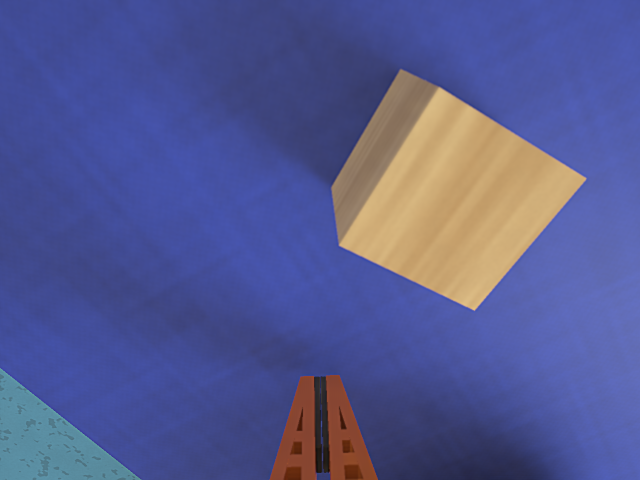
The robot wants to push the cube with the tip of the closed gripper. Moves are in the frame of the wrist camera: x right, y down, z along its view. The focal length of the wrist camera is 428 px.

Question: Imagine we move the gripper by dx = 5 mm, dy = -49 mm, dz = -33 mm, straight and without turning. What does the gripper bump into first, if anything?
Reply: The cube
